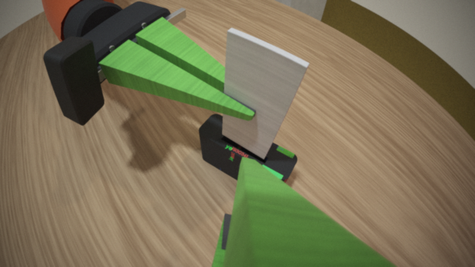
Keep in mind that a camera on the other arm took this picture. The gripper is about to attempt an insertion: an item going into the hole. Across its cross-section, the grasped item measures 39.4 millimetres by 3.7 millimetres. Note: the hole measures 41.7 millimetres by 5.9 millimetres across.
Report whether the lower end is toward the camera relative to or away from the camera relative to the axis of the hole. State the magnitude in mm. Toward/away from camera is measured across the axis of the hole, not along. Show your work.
Lower end at [243, 145], hole at [244, 148]
Gap along the axis ≈ 4.7 mm
Pushed straight in, it lands at [243, 148]
Its miss has a component of 0.1 px away from the camera
Scale that way ≈ 1.02 px/mm
Offset = 0.1 / 1.02 = 0.1 mm
So: Away, 0.1 mm
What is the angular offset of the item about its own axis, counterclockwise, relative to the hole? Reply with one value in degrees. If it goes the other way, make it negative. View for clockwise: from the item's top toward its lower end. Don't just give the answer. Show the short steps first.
Across its lower end, its midline runs from [223, 132] to [264, 157]
Matched to the hole, that would run from [223, 132] to [264, 157]
So it's rolled about 0°
So: 0
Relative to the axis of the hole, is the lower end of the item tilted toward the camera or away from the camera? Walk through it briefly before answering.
Lower end at [243, 145]
50 mm back along its center line: [252, 108]
If it were straight, that would be at [250, 100]
The difference has a component of 7.4 px toward the camera
At about 1.15 px/mm, that's 7.4 / 1.15 = 6.4 mm
Its top leans asin(6.4 / 50) = 7° that way, so its lower end points away from the camera
So: Away
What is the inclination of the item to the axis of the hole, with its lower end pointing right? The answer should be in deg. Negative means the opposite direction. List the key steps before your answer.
Lower end at [243, 145]
50 mm back along its center line: [252, 108]
If it were straight, that would be at [250, 100]
The difference has a component of 3.0 px right
At about 1.64 px/mm, that's 3.0 / 1.64 = 1.8 mm
Its top leans asin(1.8 / 50) = 2° that way, so its lower end points left
So: -2
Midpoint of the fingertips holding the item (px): [257, 111]
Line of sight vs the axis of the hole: 33°
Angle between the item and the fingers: 90°
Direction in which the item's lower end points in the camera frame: [-0.08, 0.48, 0.87]
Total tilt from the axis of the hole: 8°
